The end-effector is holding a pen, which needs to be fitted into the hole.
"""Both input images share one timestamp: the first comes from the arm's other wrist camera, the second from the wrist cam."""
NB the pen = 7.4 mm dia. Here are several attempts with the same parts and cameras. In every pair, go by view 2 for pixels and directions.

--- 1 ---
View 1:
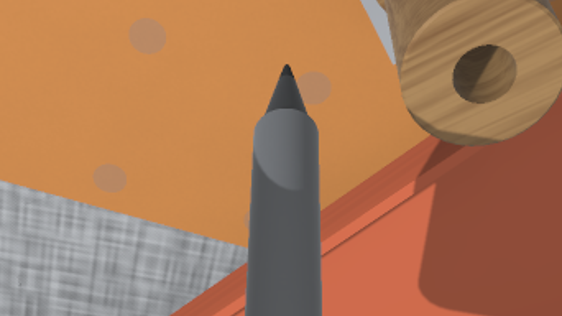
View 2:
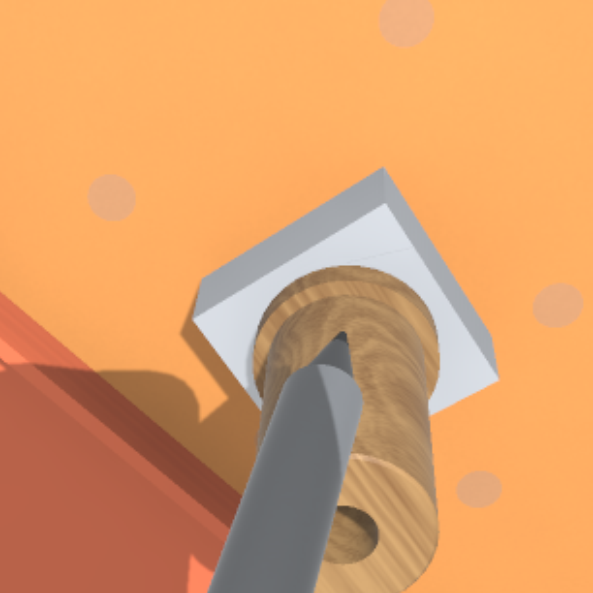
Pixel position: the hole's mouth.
[342, 535]
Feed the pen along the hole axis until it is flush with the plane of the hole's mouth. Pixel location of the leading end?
[342, 333]

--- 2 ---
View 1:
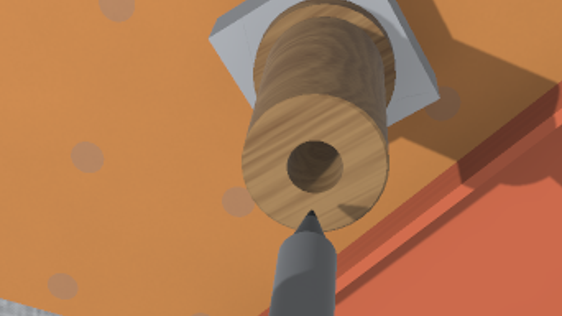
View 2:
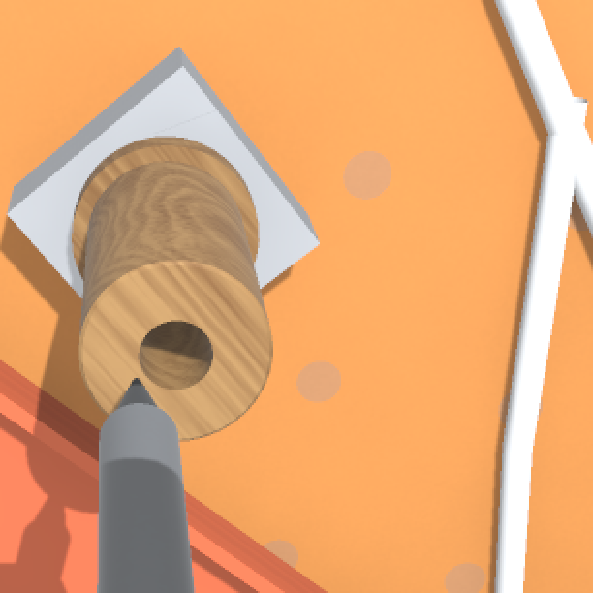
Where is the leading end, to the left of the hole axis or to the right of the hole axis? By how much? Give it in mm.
4.3 mm left
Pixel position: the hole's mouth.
[175, 355]
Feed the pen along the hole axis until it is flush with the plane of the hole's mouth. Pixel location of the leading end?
[135, 359]

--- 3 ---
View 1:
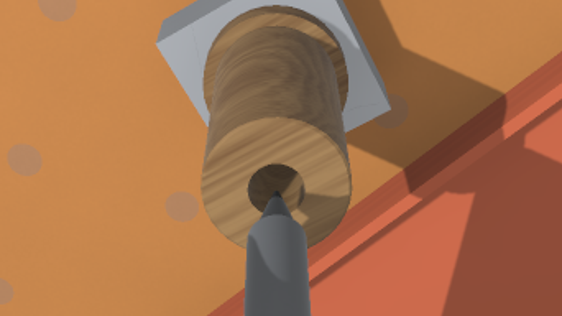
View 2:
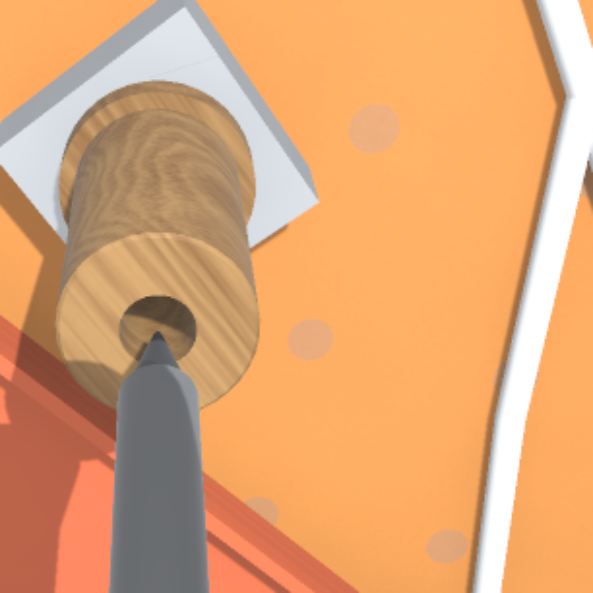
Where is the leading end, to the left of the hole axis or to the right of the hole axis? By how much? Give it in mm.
0.0 mm
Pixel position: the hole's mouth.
[157, 331]
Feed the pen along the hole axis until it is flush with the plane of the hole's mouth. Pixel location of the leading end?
[157, 331]

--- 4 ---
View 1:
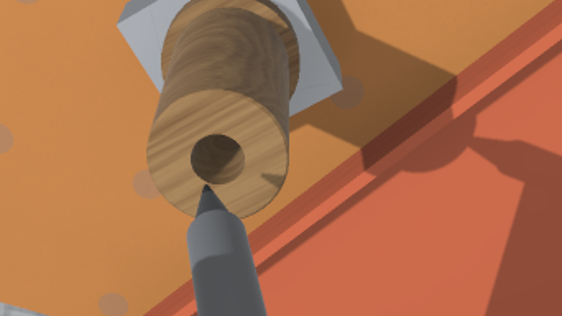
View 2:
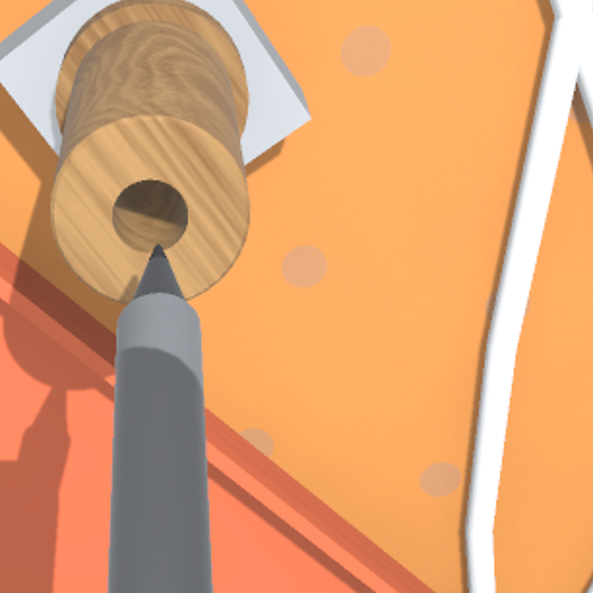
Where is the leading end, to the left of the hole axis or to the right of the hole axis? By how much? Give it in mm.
0.8 mm right
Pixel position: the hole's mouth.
[150, 216]
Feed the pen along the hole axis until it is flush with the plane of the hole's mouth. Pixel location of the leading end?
[158, 207]
